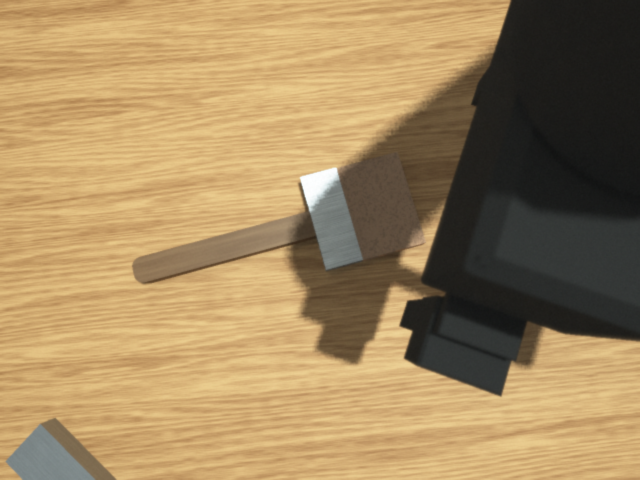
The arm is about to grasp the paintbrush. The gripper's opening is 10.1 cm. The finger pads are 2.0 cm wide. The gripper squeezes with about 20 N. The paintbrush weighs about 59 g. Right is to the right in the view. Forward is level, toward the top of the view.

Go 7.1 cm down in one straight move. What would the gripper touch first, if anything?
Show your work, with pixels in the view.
Path of the gripper's tip: (459, 206) to (426, 232)
Height above the table: 10.7 cm to 3.6 cm
Nothing is in the way.
Answer: Nothing
